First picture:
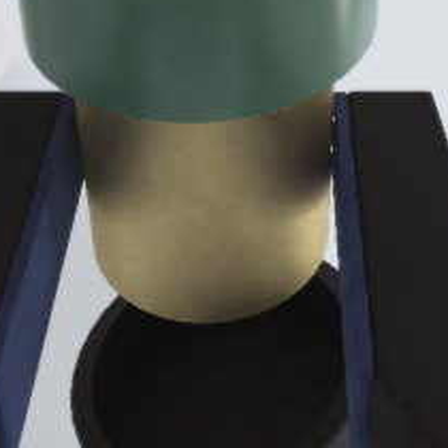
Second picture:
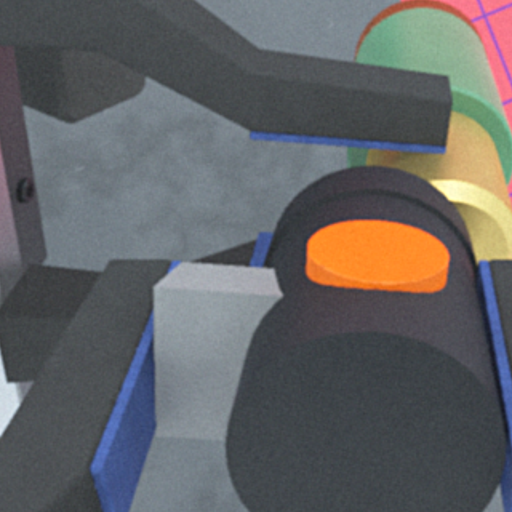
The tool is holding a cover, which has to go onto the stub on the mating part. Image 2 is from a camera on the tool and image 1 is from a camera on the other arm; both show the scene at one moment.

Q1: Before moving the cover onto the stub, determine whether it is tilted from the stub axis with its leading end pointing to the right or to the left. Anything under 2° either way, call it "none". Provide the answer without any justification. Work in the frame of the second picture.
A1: none

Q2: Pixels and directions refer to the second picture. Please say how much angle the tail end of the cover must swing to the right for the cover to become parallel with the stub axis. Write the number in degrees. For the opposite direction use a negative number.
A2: -0.7

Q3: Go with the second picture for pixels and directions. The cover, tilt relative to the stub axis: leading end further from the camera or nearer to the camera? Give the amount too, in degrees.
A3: Further, 10.9°

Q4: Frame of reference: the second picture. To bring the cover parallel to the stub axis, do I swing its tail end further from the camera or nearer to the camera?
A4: Further

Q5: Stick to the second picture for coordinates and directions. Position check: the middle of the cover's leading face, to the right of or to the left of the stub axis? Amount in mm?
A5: Left, 10 mm

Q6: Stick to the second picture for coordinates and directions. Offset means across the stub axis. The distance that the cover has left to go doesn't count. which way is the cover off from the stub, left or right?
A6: left

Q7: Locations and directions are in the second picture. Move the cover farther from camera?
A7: Yes

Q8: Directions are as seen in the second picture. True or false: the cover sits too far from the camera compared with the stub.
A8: False
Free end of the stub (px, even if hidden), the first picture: (212, 239)
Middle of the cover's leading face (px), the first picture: (219, 353)
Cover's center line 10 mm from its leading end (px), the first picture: (241, 420)
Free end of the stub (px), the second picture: (442, 255)
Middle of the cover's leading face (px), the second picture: (371, 260)
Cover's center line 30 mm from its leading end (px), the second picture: (367, 391)
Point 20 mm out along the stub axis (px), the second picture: (453, 353)
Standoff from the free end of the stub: 4 mm
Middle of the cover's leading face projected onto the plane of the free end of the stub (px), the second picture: (371, 244)
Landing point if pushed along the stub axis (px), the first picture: (218, 326)

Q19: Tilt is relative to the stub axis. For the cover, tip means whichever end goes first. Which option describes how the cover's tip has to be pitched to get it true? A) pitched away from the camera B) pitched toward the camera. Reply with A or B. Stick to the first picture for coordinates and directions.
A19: B

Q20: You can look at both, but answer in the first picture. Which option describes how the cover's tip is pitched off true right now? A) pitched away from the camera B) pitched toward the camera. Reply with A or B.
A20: A

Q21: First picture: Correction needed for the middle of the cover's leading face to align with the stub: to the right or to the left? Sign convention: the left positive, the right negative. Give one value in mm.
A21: 0

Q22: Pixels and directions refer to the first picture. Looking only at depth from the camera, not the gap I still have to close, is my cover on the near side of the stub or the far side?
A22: It's on the near side.

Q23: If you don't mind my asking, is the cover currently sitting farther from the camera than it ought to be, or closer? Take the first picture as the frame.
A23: closer
